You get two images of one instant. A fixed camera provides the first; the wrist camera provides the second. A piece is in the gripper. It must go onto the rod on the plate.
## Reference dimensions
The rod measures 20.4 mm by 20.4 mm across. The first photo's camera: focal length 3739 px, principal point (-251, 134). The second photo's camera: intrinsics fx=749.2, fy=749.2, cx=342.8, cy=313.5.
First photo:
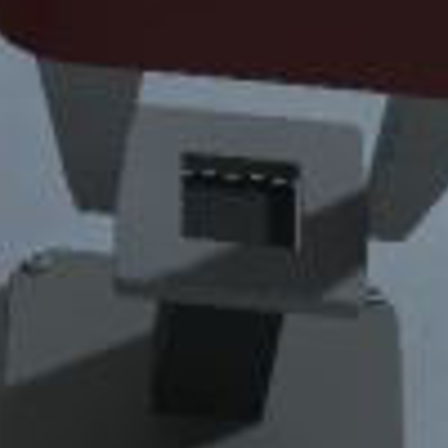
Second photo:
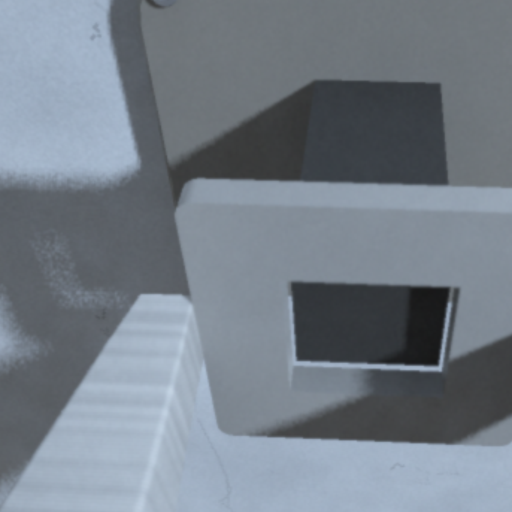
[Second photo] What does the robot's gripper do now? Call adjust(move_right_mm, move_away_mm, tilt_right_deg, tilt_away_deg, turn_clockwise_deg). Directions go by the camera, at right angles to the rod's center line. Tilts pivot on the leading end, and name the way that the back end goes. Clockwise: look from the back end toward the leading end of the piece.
adjust(0.0, -0.4, 0, 0, 0)

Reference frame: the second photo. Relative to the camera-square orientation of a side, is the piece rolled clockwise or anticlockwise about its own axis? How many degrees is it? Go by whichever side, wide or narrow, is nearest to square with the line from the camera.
0°

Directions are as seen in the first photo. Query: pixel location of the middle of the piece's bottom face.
(237, 218)

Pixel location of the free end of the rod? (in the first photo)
(237, 217)

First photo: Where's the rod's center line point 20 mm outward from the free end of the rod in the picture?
(253, 138)

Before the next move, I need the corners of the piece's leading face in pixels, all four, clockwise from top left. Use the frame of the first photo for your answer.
(117, 120), (358, 143), (364, 321), (112, 296)

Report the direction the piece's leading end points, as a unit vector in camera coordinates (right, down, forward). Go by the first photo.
[-0.04, 0.70, 0.71]

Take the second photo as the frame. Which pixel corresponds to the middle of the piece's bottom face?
(369, 317)

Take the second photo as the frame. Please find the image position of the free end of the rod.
(369, 314)

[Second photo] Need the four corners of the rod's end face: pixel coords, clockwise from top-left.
(288, 254), (454, 259), (438, 366), (296, 361)

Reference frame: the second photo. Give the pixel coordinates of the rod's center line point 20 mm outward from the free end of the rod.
(364, 439)

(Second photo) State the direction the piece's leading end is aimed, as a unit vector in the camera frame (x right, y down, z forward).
[0.05, -0.72, 0.69]

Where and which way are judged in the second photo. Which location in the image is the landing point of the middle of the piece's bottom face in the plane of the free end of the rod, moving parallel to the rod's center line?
(369, 316)

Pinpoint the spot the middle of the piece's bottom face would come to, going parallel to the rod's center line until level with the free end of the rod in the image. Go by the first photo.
(237, 219)
